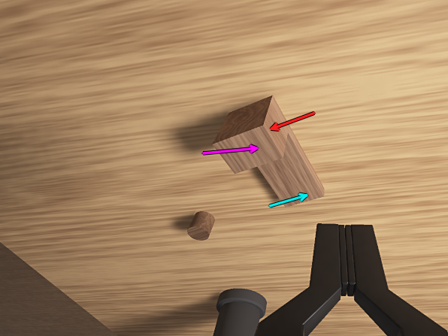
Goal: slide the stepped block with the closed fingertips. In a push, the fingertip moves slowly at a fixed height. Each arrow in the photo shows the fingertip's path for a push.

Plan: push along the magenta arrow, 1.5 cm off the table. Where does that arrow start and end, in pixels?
From [203, 153] to [256, 148]

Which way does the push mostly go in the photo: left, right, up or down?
right

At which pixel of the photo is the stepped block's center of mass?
[268, 149]

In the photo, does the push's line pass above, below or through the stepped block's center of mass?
Through it

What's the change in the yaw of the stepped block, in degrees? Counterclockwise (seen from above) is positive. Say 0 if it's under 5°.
0
